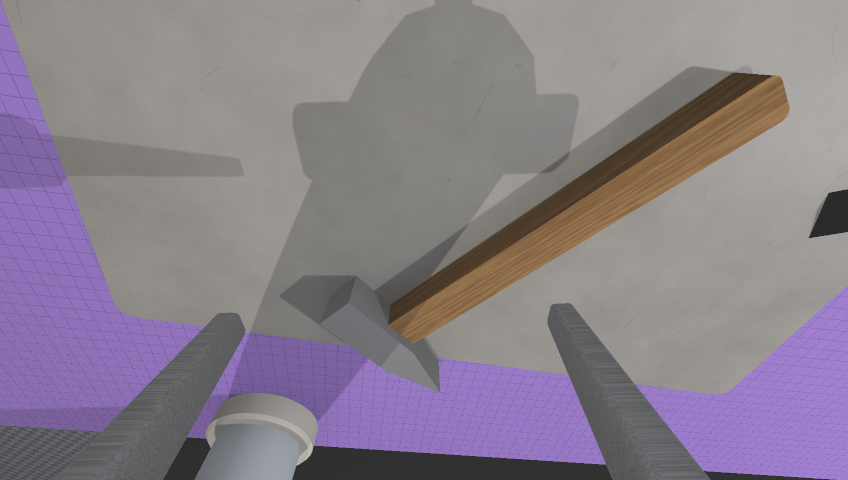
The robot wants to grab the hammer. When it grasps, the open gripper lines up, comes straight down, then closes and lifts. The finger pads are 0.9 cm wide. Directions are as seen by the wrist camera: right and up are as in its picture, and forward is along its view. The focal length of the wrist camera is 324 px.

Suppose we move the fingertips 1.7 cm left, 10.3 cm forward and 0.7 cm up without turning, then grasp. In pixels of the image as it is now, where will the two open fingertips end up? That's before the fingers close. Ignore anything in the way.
(310, 267) and (454, 263)

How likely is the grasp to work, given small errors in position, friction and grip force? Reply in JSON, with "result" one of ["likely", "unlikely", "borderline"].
{"result": "unlikely"}

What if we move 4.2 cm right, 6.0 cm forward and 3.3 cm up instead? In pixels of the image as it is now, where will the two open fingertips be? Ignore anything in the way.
(403, 219) and (589, 213)

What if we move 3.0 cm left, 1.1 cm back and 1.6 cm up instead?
(98, 269) and (446, 259)
